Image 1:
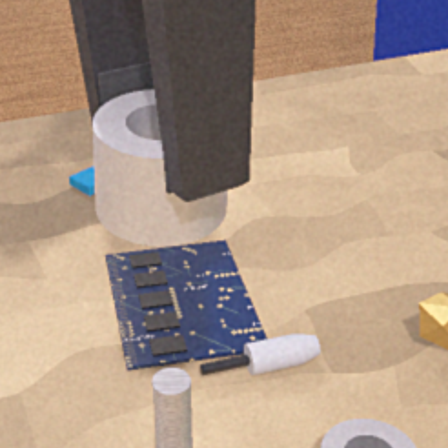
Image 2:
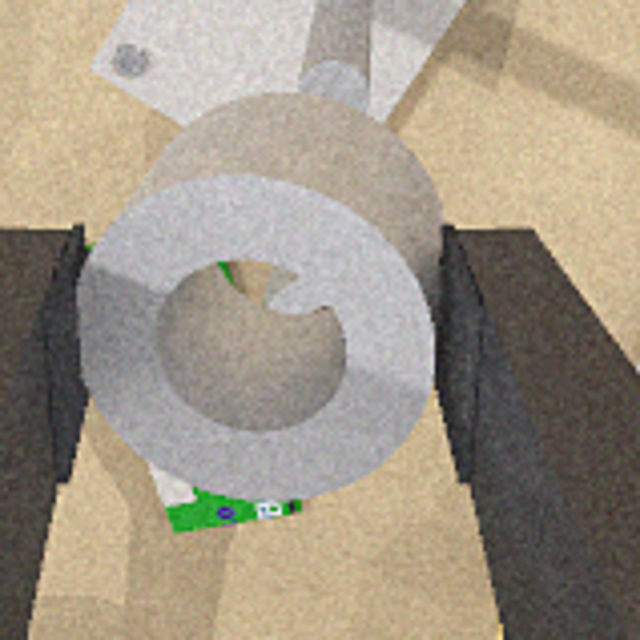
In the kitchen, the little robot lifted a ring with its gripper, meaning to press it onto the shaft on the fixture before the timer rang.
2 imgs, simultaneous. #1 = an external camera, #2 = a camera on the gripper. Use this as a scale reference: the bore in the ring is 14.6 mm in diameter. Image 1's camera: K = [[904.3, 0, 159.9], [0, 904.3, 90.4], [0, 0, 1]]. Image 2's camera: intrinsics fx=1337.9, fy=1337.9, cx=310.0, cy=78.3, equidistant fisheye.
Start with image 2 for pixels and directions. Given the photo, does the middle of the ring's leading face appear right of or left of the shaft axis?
Left
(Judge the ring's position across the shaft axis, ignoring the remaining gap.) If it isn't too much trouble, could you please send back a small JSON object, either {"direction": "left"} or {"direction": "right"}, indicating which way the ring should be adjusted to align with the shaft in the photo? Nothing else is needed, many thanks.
{"direction": "right"}
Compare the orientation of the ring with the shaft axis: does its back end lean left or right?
Left
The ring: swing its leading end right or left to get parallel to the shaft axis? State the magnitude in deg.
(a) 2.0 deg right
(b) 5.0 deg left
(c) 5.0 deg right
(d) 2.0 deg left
b
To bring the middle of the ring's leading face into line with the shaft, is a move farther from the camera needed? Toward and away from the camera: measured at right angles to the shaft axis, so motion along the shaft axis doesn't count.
Yes
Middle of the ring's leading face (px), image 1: (161, 206)
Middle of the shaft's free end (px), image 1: (171, 380)
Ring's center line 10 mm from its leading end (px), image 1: (161, 166)
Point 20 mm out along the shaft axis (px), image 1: (168, 311)
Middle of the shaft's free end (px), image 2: (333, 96)
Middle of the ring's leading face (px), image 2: (291, 240)
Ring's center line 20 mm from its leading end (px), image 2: (251, 344)
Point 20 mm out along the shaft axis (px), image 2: (327, 150)
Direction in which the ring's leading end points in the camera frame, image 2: [0.14, -0.28, 0.95]
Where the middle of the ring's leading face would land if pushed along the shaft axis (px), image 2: (316, 82)
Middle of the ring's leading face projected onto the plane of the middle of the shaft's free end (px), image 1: (169, 388)
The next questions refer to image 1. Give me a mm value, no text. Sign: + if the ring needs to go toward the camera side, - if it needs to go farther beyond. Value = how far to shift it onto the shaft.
-2.6
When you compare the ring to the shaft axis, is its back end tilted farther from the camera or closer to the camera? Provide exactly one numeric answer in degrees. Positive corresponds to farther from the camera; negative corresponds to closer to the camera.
-4.5
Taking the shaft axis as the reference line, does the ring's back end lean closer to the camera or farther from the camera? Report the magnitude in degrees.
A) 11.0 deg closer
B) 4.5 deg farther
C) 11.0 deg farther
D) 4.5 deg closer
D
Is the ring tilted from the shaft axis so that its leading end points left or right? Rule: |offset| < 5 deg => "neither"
neither
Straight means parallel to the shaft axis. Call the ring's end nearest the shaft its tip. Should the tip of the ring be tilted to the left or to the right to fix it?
The tip should be tilted to the right.
